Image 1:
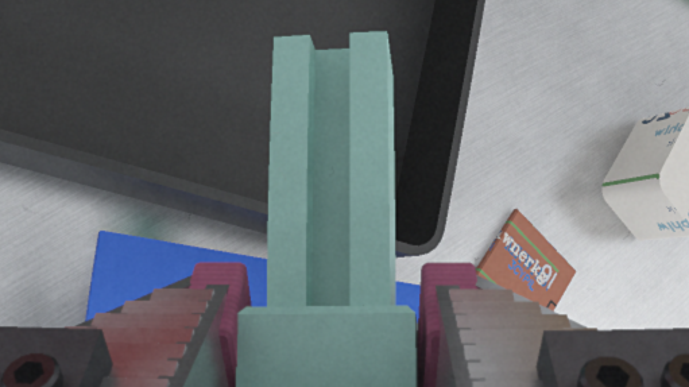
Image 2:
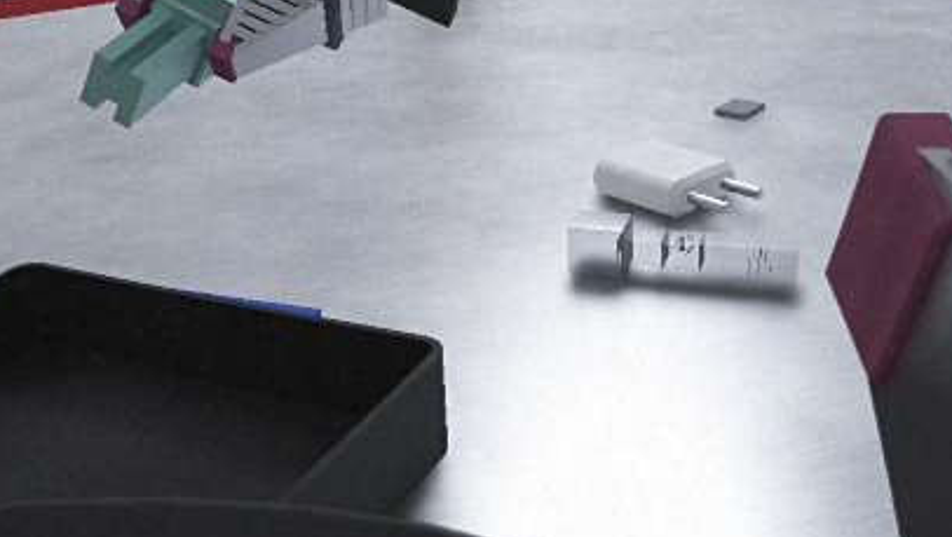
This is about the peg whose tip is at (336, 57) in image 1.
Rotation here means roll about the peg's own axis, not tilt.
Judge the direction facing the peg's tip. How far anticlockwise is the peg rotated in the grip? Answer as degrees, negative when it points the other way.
-5
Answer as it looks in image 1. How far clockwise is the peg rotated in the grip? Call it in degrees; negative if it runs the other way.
-5
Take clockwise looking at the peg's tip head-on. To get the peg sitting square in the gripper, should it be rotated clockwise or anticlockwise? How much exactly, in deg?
anticlockwise, 5°
